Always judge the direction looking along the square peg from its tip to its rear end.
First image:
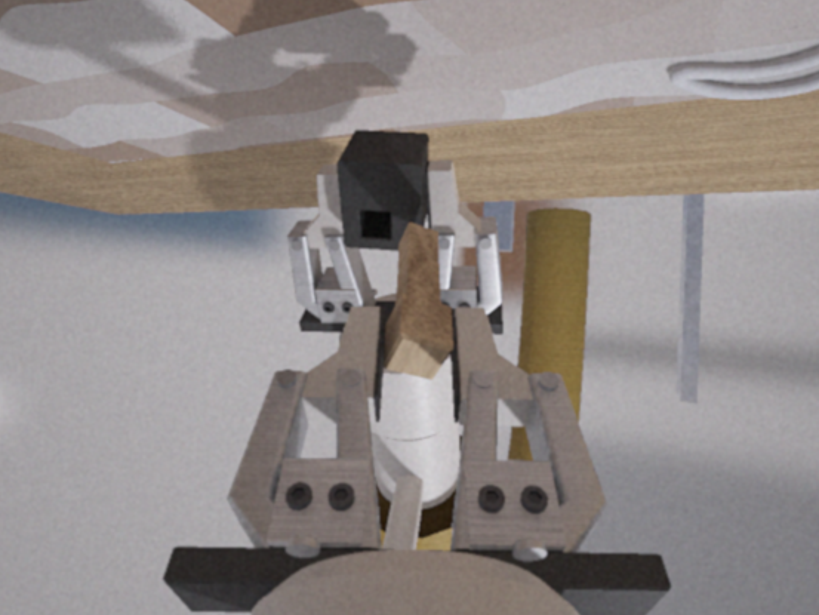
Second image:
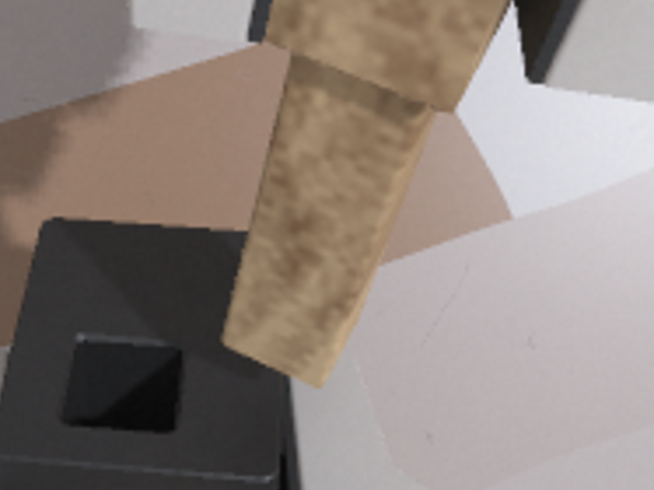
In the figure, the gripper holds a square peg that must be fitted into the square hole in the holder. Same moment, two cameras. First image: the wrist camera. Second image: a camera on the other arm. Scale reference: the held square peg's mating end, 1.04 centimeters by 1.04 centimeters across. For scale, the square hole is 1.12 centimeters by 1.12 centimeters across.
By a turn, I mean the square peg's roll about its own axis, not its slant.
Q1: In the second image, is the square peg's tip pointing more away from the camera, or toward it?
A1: Away
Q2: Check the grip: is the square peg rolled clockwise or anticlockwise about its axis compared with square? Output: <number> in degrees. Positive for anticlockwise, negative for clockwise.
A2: +21
